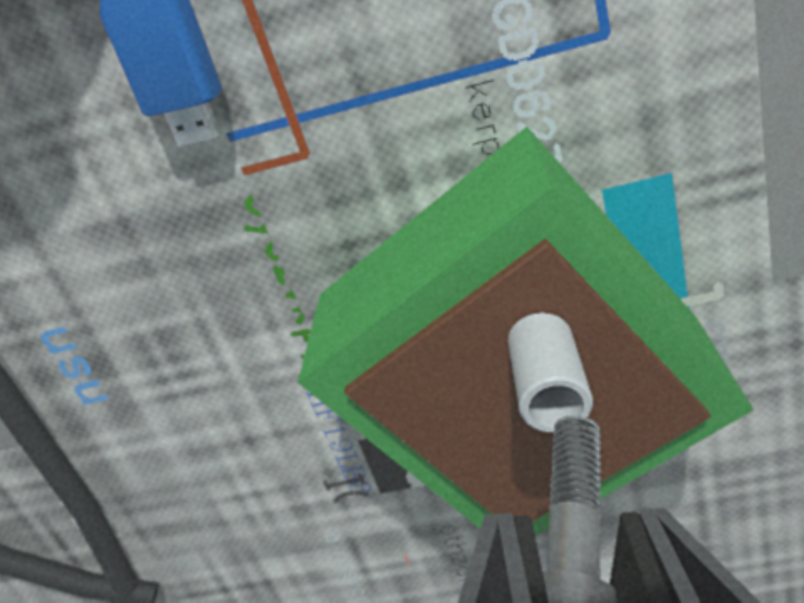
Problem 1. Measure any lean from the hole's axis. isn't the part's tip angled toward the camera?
yes
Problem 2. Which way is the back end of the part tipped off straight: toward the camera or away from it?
The back end is tipped away from the camera.
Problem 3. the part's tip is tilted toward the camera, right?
yes
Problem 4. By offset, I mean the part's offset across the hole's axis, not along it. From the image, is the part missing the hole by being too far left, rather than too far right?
No
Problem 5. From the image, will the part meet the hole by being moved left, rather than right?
Yes
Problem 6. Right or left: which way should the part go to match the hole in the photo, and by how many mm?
Left, 2 mm
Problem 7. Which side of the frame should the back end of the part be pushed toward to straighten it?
Right
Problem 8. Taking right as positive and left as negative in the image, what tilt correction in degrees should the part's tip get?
-15°
